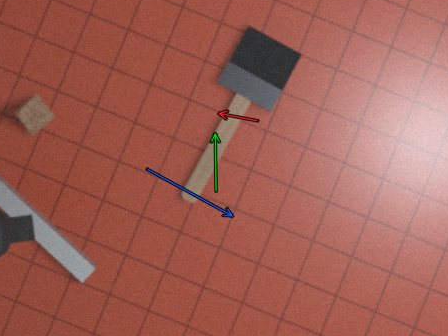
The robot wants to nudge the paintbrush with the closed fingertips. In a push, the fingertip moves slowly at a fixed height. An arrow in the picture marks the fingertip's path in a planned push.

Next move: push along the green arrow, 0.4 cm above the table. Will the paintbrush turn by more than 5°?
Yes

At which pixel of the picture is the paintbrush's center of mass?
(244, 97)

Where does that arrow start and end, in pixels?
From (216, 191) to (215, 133)
